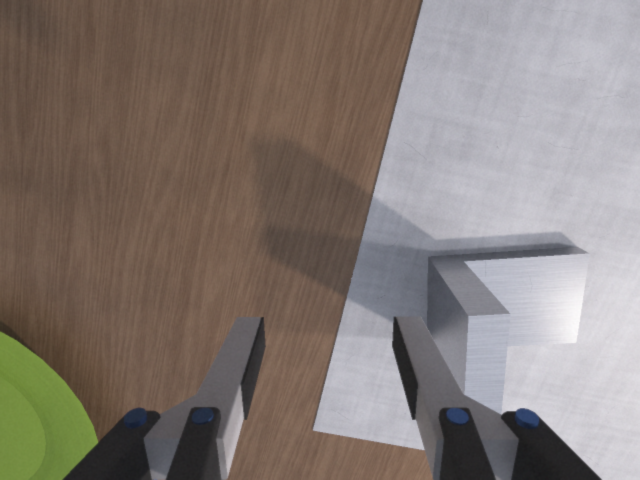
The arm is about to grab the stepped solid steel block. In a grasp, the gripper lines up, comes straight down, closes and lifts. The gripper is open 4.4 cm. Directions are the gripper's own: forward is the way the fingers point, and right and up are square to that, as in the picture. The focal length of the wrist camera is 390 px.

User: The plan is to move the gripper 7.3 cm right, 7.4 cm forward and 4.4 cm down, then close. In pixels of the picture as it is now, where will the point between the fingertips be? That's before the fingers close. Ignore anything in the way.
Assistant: (458, 327)

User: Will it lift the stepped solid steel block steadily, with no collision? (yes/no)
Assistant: yes

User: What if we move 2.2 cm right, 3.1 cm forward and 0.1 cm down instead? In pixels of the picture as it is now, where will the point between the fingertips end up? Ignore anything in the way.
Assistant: (380, 294)

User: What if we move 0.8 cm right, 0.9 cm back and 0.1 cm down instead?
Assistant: (352, 348)

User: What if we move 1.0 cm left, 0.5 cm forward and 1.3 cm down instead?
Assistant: (300, 354)
